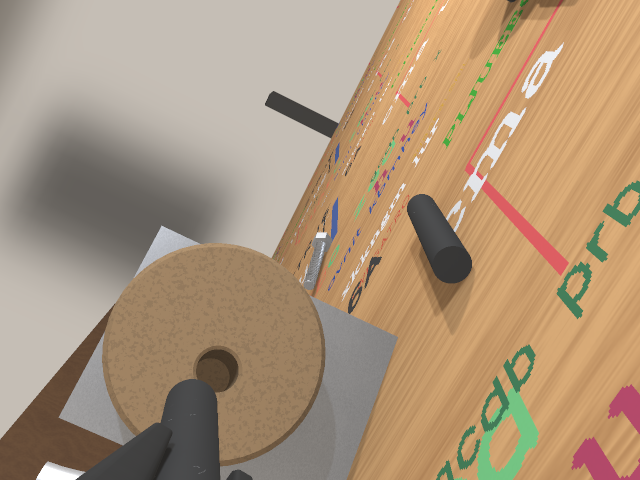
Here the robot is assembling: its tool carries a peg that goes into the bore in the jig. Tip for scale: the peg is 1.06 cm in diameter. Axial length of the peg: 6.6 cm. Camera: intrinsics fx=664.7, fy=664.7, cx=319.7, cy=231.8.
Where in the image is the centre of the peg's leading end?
(191, 404)
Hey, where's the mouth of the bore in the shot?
(217, 370)
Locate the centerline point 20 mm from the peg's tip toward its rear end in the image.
(188, 435)
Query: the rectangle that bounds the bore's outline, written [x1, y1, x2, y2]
[196, 348, 239, 392]
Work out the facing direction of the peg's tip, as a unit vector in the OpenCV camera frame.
[-0.16, -0.02, 0.99]
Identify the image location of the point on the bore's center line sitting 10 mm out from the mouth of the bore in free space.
(221, 366)
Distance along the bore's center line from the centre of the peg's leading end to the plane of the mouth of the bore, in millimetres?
Unclear from nearly end-on: about 23 to 42 mm. A look from the side would settle it.
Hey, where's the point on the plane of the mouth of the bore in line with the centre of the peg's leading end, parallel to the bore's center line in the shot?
(184, 409)
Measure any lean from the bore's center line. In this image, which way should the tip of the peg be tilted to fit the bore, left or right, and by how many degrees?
Left, 3.8 degrees
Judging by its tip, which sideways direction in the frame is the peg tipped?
Right
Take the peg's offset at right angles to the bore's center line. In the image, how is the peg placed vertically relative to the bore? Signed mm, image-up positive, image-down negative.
-10 mm
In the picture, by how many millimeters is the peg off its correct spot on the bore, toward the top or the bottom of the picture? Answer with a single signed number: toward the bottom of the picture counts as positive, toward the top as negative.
+10 mm
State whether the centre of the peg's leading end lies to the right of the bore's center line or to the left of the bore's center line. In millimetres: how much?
Left, 8 mm
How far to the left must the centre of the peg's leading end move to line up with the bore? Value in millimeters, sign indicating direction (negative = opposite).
-8
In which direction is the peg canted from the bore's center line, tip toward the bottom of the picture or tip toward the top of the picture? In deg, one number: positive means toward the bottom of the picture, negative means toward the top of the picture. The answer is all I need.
-18.2
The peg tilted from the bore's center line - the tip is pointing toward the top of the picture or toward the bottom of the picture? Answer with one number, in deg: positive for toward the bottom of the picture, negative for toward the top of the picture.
-18.2
